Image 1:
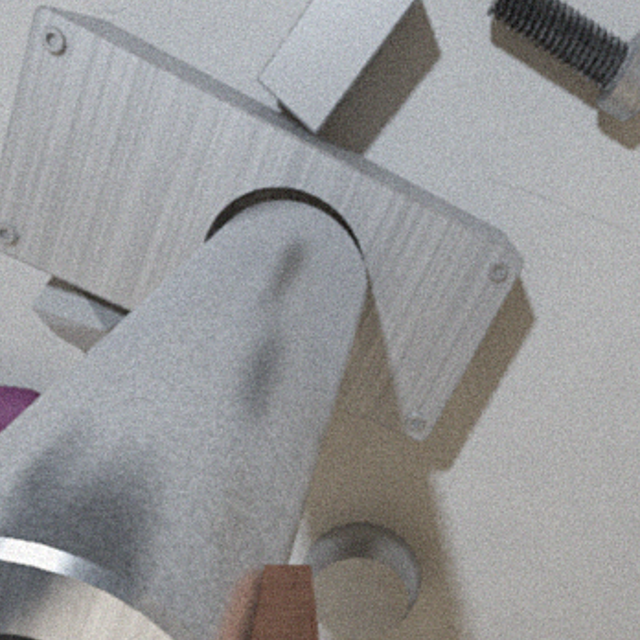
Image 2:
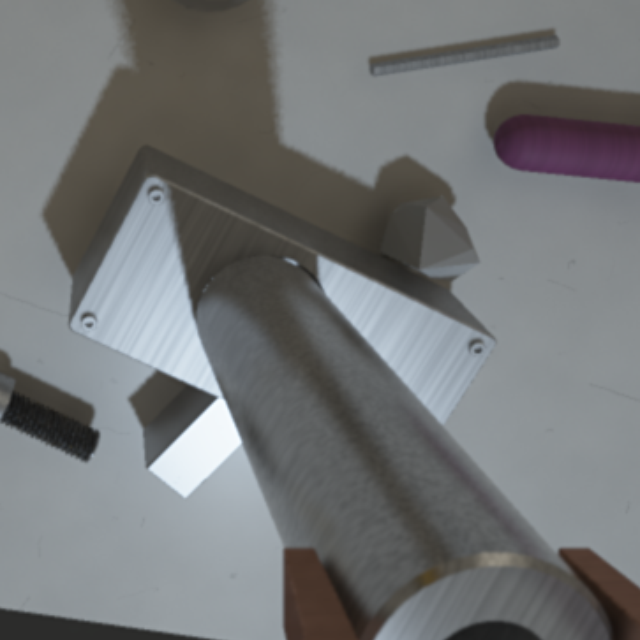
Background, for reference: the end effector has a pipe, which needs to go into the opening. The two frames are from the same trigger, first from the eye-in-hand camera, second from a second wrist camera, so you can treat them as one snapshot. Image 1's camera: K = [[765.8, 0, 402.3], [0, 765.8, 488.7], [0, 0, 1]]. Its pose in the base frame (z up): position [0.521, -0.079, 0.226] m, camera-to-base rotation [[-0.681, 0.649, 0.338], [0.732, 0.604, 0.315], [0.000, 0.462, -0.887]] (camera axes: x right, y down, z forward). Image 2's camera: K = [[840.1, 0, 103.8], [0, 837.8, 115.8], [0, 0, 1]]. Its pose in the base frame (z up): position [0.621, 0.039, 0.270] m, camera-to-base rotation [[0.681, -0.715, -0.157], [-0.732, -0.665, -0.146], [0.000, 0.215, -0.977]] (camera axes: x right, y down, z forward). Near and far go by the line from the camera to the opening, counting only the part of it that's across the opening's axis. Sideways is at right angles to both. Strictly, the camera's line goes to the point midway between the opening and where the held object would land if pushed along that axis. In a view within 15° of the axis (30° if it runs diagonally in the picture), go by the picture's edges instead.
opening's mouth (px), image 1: (283, 274)
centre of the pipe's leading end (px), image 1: (287, 283)
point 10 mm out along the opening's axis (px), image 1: (277, 283)
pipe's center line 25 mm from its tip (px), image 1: (266, 318)
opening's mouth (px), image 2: (262, 318)
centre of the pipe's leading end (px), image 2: (260, 318)
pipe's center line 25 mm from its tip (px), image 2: (282, 353)
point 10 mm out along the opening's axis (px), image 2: (269, 333)
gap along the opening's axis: 3 mm
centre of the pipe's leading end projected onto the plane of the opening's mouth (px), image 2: (258, 313)
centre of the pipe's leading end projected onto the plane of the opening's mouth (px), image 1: (289, 280)
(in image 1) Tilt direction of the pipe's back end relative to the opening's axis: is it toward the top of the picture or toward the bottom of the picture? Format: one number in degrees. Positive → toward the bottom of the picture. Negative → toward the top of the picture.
4
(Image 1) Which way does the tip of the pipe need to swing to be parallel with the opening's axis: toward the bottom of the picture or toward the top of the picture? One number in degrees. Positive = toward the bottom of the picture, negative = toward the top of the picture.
4
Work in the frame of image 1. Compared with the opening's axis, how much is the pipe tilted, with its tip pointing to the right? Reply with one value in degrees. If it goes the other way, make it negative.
3
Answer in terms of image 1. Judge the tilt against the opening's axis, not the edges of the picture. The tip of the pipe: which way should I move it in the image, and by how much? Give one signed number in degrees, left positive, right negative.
3°
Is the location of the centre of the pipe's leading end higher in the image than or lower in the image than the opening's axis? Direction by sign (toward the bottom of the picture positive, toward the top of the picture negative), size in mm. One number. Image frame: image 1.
2
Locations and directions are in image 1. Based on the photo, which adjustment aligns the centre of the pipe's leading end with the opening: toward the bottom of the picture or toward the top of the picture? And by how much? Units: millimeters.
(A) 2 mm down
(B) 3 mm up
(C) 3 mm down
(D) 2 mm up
D
